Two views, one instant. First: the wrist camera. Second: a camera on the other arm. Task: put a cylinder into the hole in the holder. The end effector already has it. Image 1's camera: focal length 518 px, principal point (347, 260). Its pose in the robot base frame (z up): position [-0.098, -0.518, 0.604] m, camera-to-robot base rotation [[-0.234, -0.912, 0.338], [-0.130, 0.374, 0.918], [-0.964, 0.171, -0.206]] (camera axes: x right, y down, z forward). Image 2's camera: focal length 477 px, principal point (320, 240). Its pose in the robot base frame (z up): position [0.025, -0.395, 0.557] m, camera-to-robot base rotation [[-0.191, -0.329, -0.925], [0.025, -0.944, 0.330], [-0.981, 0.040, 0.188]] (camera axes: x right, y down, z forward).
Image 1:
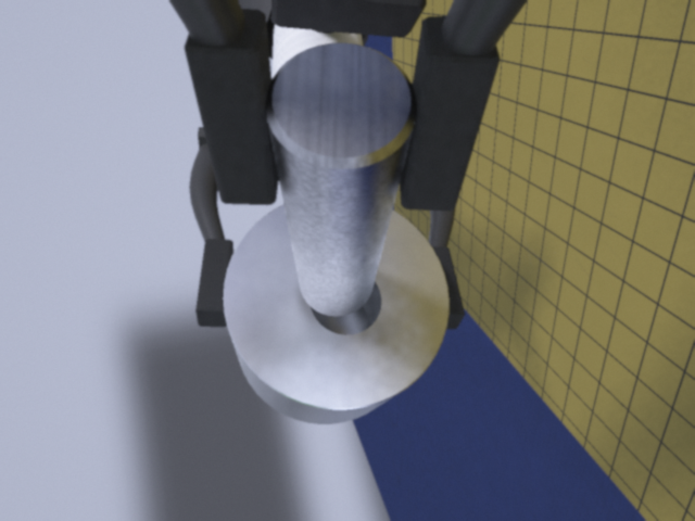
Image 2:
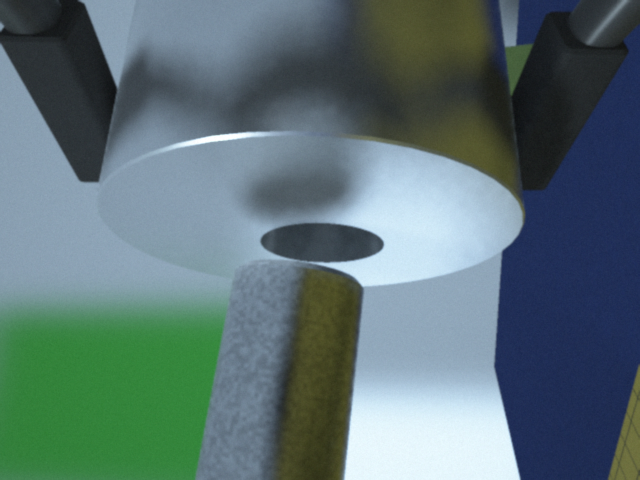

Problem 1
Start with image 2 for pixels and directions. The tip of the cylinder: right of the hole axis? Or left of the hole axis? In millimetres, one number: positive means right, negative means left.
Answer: -4
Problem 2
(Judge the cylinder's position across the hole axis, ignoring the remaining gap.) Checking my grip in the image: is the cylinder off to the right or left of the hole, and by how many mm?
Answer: Left, 4 mm
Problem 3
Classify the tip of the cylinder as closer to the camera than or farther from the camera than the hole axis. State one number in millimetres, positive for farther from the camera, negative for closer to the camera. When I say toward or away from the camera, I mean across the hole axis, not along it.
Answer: -3
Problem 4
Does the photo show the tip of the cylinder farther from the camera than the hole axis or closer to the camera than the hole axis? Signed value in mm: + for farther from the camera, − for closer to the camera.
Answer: -3
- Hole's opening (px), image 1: (345, 299)
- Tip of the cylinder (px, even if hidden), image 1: (336, 281)
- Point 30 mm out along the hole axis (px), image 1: (360, 263)
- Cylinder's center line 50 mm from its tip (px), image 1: (338, 206)
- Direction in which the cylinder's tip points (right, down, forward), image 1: [-0.03, 0.35, 0.94]
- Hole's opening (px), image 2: (322, 245)
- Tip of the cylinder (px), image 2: (300, 276)
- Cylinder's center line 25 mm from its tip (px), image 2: (277, 433)
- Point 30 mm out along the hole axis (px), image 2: (316, 422)
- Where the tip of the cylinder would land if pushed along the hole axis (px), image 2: (301, 238)
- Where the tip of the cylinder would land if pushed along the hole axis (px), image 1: (334, 288)
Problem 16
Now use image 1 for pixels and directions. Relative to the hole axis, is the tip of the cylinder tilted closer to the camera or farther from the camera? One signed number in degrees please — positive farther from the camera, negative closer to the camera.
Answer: 4
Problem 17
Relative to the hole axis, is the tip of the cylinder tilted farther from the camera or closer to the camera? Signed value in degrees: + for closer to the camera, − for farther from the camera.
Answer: -4
